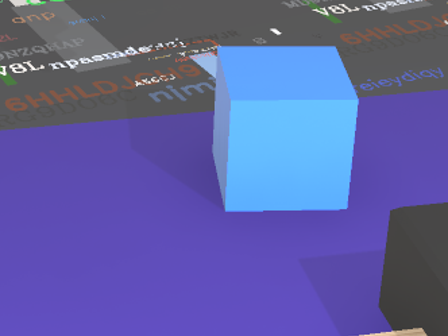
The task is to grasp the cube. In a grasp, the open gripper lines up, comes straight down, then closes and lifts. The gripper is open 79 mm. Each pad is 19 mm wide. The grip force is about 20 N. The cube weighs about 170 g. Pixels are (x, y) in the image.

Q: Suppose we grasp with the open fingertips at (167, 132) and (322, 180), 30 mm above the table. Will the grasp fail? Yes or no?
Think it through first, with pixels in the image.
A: Way in: clear.
The fingers overlap it by 27 mm from their tips.
They only catch its edge, so the first finger pushes it aside.
Answer: Yes
